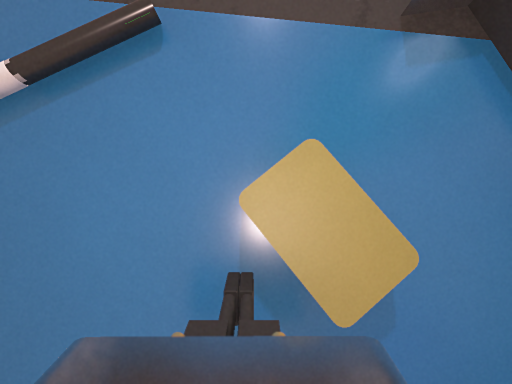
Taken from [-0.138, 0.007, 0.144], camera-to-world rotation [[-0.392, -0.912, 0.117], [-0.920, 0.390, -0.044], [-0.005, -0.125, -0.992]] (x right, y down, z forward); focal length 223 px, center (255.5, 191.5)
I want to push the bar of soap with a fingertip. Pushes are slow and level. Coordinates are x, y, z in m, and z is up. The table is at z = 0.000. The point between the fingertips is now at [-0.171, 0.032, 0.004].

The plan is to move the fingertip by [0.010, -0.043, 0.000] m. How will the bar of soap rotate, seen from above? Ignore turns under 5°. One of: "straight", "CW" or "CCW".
straight

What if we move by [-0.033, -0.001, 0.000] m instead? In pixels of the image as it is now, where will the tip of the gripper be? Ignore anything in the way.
[263, 341]

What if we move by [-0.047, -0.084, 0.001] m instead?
[402, 306]

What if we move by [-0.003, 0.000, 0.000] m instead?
[242, 292]
